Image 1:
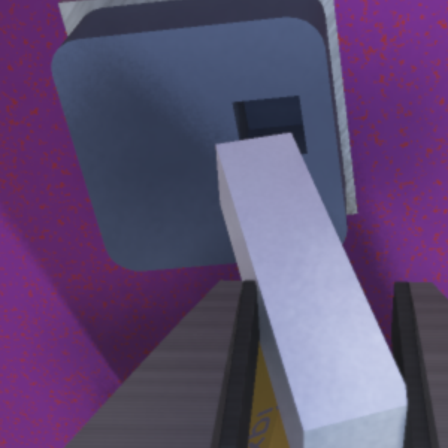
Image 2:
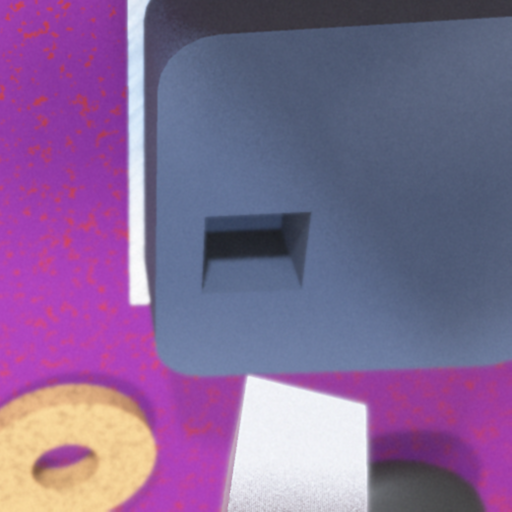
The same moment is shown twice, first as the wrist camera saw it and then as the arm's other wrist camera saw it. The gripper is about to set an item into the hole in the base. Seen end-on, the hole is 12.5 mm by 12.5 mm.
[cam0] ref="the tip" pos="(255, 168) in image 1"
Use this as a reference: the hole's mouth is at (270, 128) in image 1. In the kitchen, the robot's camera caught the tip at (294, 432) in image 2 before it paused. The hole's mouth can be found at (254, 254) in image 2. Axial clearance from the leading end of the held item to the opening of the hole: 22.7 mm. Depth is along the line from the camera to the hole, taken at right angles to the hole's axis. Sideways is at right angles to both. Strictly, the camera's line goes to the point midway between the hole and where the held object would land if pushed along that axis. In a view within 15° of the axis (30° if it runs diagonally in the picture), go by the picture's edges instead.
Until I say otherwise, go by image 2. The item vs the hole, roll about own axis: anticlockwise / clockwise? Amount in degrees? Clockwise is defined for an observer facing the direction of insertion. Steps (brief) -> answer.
Across its tip, its midline runs from (238, 417) to (352, 447)
Matched to the hole, that would run from (237, 422) to (353, 442)
So it's rolled about 7° clockwise
Answer: 7° clockwise
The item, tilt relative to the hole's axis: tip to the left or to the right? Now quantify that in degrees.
13° right
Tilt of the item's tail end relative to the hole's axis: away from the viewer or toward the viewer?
toward
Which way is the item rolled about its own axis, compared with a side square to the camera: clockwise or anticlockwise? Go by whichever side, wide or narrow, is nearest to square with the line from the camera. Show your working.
Across its tip, its midline runs from (238, 417) to (352, 447)
Square to the camera, that would run from (237, 423) to (353, 442)
So it's rolled about 8° clockwise
Answer: clockwise
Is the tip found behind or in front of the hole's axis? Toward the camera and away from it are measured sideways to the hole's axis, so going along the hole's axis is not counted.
behind
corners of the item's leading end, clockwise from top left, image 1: (215, 144), (291, 132), (291, 191), (220, 203)
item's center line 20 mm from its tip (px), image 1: (286, 255)
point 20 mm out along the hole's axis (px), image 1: (262, 186)
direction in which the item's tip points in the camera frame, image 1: [-0.28, -0.55, 0.79]
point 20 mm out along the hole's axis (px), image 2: (291, 379)
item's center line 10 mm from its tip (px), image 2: (289, 503)
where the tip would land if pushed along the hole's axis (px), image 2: (253, 285)
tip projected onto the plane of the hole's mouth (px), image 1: (265, 104)
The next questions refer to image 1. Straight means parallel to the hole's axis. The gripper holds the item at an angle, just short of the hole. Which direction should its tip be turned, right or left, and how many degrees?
Right, 18 degrees
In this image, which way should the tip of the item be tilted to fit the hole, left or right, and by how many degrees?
Right, 18 degrees
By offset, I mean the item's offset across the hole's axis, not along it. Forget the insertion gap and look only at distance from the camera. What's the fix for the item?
Move it away from the camera.
